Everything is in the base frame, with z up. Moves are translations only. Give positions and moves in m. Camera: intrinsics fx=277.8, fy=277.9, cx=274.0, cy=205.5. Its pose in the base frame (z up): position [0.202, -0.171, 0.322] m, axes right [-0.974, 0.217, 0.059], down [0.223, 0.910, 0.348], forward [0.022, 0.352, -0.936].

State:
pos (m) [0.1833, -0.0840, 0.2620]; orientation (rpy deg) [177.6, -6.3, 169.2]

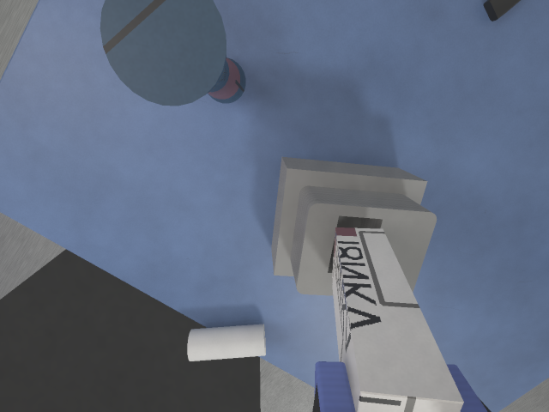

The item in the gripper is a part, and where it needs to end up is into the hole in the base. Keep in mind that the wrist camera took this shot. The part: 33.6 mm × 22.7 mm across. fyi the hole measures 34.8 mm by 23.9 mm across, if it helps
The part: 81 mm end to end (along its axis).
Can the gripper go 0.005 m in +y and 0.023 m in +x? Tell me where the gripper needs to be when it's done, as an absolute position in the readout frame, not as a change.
[0.2063, -0.0790, 0.2620]
